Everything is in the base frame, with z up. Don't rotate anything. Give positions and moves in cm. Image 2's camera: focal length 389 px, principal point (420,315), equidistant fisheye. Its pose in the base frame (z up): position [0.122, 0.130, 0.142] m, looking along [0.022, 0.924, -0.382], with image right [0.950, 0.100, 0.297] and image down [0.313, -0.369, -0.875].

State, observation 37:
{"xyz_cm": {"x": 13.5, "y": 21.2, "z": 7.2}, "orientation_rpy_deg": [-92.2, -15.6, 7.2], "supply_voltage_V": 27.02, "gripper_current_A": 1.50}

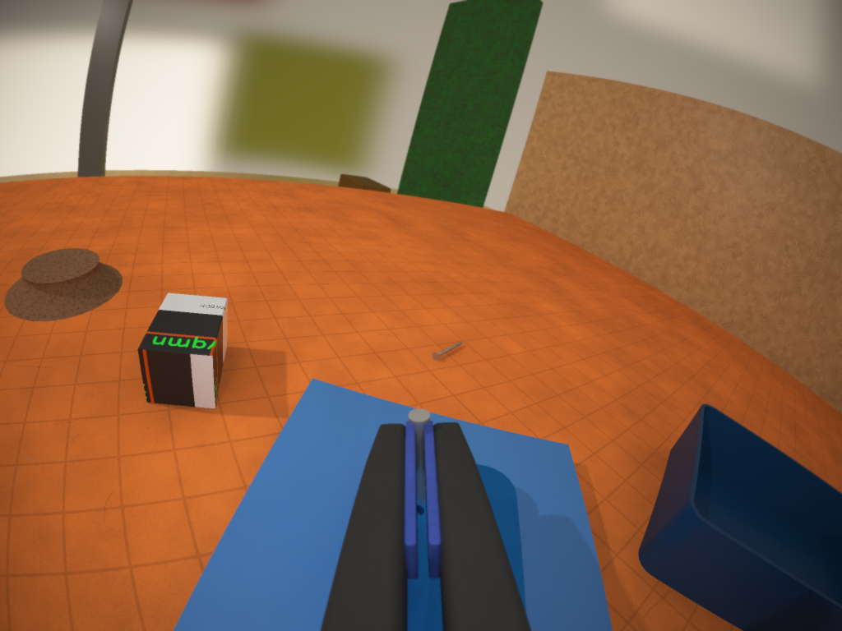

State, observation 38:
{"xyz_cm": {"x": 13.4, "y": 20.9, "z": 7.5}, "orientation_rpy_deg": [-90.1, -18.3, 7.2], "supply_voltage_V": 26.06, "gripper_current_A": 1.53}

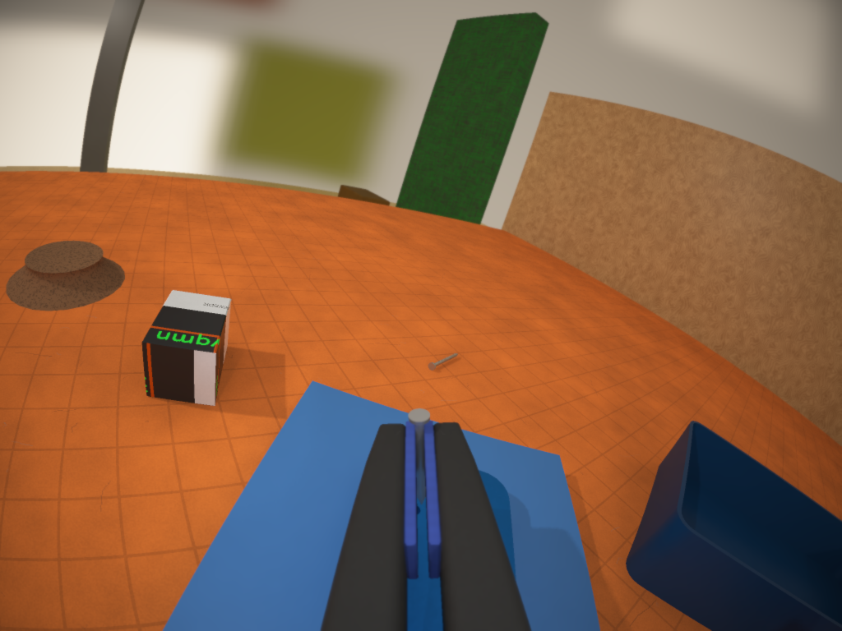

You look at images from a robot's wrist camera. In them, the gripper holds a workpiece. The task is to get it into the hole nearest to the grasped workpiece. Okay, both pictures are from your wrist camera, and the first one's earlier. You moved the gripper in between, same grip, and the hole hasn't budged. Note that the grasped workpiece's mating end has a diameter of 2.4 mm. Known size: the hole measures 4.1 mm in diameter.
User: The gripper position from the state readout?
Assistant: {"x": 13.4, "y": 20.9, "z": 7.5}
